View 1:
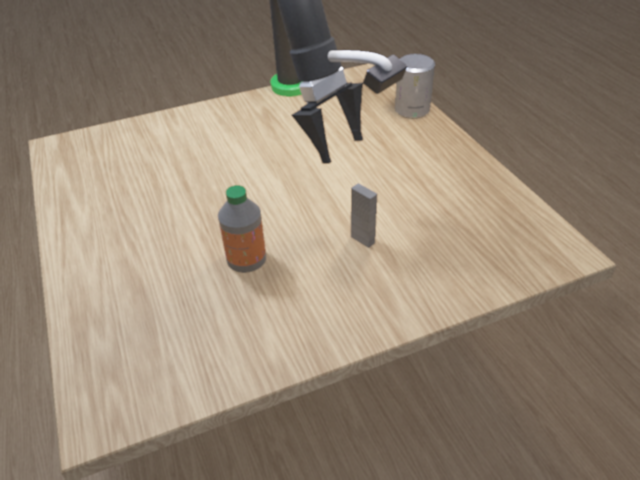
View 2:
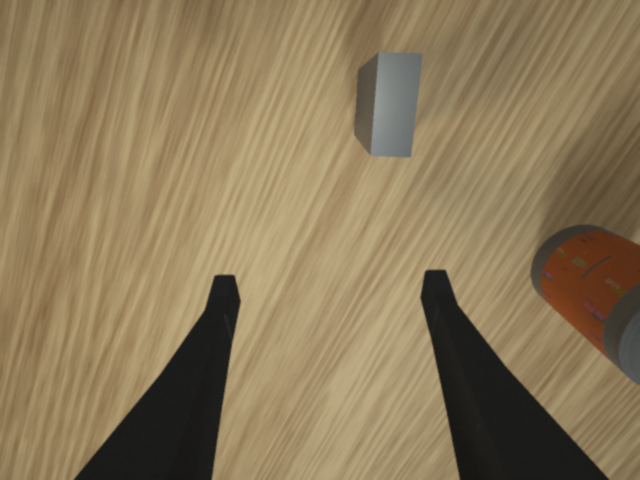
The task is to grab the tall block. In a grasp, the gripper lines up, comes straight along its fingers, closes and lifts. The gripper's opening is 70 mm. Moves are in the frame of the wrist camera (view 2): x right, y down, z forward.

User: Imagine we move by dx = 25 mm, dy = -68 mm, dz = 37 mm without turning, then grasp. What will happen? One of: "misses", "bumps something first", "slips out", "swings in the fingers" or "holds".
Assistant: holds

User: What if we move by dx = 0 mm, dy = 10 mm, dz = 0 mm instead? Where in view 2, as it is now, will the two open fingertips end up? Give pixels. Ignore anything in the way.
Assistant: (238, 313) and (422, 309)

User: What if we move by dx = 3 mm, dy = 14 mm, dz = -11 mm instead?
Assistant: (239, 331) and (437, 327)

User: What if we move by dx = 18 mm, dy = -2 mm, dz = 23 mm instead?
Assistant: (290, 277) and (450, 273)

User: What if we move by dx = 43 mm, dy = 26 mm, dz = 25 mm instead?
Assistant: (346, 339) and (505, 335)
